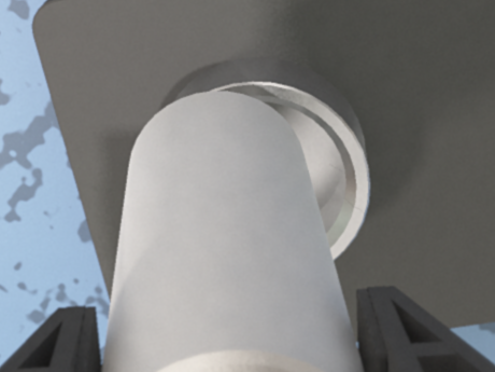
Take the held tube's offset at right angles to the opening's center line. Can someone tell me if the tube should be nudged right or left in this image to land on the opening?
It should be nudged right.

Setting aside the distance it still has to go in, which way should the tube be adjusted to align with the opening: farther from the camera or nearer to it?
Farther

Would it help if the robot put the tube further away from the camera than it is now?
Yes

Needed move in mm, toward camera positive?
-6.3 mm

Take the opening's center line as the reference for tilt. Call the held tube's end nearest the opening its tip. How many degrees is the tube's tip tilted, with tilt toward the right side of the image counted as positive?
-7°
